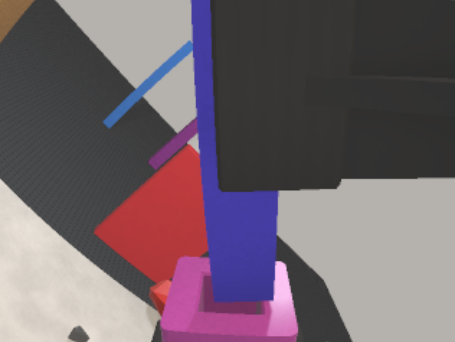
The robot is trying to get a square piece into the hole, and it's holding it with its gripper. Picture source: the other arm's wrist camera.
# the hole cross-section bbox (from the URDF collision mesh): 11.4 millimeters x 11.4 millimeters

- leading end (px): (243, 281)
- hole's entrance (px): (230, 292)
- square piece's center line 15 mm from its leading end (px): (241, 219)
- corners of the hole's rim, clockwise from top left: (203, 273), (259, 276), (261, 312), (197, 309)
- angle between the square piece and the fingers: 90°
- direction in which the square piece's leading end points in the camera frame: [0.00, 0.90, 0.44]
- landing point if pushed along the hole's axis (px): (242, 287)

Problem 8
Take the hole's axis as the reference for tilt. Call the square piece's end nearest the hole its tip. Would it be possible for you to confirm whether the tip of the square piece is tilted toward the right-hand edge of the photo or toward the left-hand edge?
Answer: It is tilted toward the right-hand edge.

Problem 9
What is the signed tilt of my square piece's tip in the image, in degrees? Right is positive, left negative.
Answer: 4°

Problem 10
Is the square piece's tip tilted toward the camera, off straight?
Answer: No.

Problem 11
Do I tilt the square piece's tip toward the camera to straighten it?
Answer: Yes.

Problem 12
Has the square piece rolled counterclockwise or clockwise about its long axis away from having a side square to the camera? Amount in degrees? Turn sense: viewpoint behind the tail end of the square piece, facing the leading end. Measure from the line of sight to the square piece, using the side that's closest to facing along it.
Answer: 0°

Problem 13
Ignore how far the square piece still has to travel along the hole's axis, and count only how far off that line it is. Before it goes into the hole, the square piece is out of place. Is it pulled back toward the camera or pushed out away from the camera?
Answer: Pushed out

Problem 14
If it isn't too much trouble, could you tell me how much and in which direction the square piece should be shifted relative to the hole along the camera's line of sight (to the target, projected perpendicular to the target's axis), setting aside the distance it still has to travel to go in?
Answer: 1.8 mm toward the camera
